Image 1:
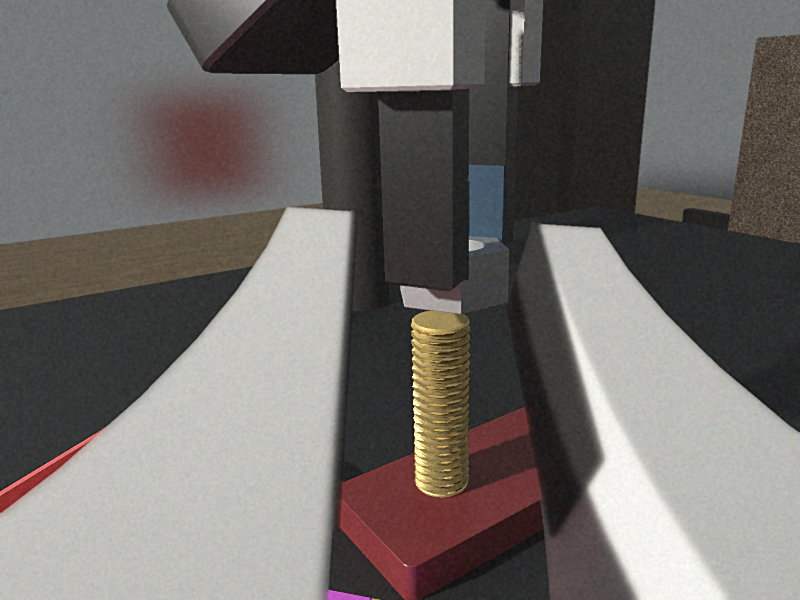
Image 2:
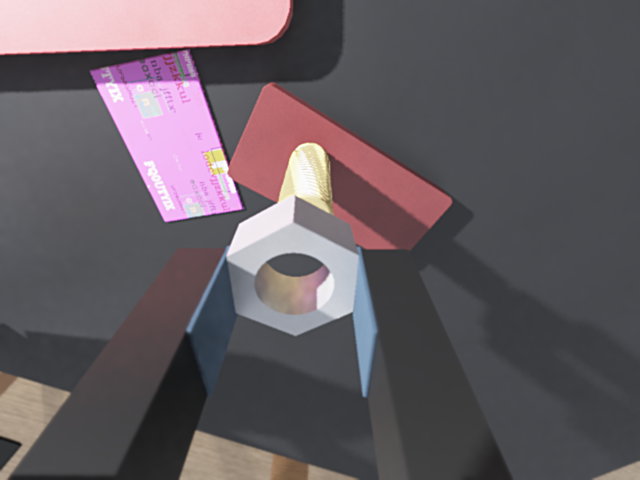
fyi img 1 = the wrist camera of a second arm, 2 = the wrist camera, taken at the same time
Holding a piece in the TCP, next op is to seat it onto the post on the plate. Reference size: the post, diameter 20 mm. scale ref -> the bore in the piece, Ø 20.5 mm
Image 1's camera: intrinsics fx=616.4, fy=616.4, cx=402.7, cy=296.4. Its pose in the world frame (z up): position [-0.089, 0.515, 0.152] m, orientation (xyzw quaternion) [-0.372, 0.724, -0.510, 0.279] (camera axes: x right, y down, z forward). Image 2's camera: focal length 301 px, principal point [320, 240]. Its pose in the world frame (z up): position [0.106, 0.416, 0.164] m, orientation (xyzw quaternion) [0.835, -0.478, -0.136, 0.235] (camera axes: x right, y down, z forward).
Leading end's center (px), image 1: [452, 297]
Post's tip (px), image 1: [440, 319]
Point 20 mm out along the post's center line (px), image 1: [440, 261]
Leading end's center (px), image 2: [296, 250]
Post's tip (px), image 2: [303, 222]
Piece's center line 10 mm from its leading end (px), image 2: [295, 269]
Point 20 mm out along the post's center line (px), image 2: [300, 257]
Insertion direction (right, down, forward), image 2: [0.00, -0.52, 0.85]
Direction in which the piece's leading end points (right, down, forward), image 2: [-0.04, -0.51, 0.86]
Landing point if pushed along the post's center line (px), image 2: [297, 235]
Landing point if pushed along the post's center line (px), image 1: [452, 323]
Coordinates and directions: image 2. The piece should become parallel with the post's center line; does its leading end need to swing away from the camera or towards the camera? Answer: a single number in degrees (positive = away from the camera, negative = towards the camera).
-1
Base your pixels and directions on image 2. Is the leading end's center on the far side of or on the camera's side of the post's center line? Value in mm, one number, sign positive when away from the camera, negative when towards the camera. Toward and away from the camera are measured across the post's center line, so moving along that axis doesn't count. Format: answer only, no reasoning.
5.1
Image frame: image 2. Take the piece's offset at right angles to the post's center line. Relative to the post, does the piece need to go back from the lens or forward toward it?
Forward toward the lens, 5.1 mm.
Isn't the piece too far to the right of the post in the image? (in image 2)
No
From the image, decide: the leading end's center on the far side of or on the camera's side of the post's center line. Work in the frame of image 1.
Camera's side
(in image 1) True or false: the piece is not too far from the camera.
True
